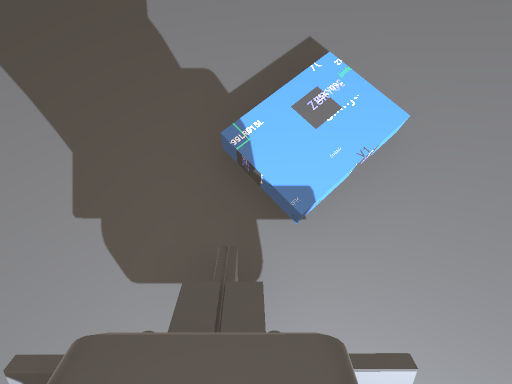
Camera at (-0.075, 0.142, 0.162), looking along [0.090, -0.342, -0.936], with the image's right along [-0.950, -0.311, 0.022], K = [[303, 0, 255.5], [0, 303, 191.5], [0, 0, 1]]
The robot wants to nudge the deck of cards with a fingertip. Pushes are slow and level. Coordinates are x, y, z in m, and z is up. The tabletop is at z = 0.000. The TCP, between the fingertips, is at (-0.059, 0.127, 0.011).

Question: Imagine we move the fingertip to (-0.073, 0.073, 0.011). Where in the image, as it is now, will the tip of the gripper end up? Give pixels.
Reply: (286, 175)

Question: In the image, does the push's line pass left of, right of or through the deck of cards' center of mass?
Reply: Through it

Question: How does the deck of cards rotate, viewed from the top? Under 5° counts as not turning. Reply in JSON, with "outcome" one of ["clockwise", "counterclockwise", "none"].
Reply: {"outcome": "none"}
